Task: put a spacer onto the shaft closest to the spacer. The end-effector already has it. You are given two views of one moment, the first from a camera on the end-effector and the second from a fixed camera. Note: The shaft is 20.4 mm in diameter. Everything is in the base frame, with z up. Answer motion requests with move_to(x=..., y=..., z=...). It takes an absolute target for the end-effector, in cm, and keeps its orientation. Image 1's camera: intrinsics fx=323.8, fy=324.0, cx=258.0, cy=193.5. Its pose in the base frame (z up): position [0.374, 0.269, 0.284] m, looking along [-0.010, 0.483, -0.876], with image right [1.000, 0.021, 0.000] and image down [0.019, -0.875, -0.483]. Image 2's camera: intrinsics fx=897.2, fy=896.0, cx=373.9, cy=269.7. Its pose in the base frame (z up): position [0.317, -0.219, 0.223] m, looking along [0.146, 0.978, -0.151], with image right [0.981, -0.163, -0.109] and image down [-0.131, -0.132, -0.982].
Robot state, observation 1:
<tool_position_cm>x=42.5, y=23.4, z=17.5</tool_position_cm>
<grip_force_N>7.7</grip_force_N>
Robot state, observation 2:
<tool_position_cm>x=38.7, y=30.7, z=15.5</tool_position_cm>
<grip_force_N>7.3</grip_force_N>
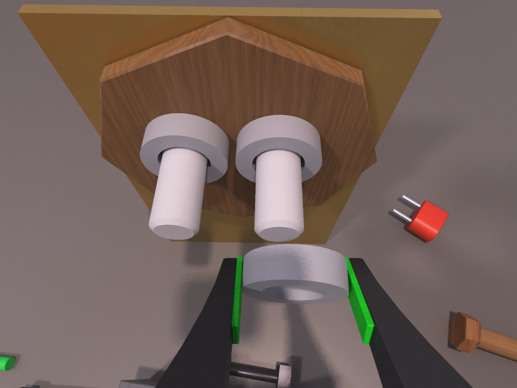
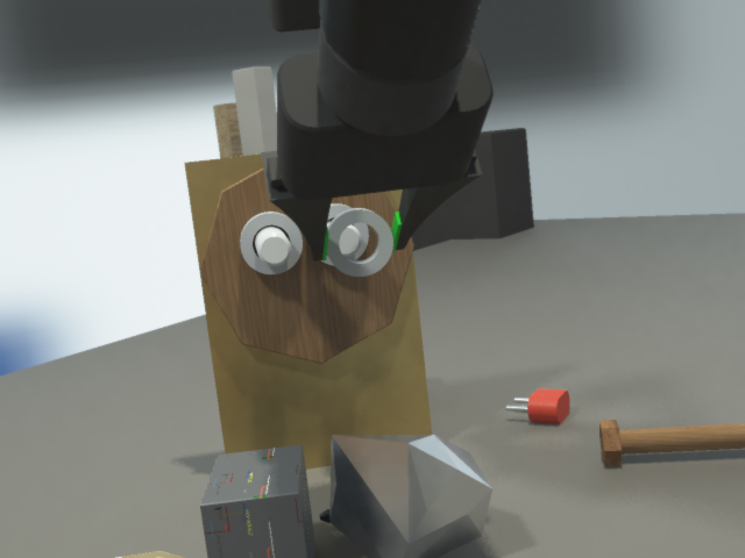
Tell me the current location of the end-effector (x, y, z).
x=38.7, y=30.7, z=15.5

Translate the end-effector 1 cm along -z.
move_to(x=38.7, y=30.7, z=14.5)

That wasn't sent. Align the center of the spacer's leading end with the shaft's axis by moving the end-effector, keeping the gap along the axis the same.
move_to(x=38.1, y=30.7, z=15.5)
